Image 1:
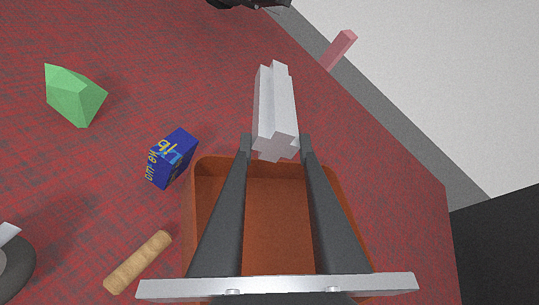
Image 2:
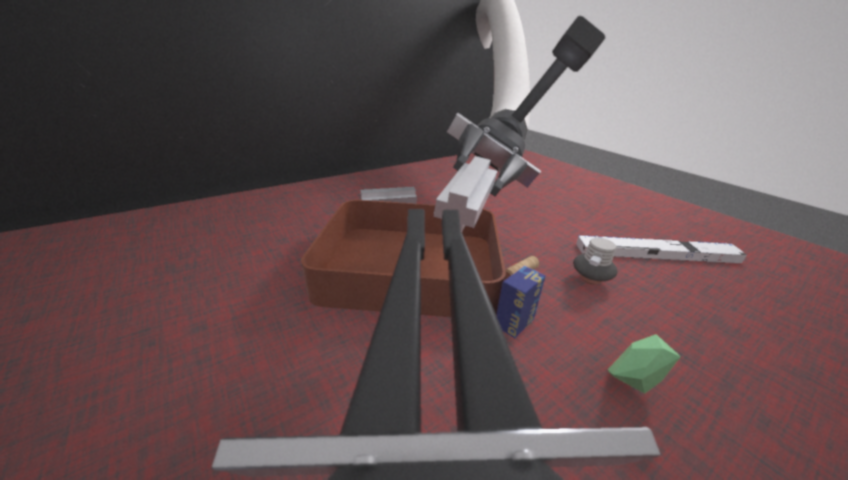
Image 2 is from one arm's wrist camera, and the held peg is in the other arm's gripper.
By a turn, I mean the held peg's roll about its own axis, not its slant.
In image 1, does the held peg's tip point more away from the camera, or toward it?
Away
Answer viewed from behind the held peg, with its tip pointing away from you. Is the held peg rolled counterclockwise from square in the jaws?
No
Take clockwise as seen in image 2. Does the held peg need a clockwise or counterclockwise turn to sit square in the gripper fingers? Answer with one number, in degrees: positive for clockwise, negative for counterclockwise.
22
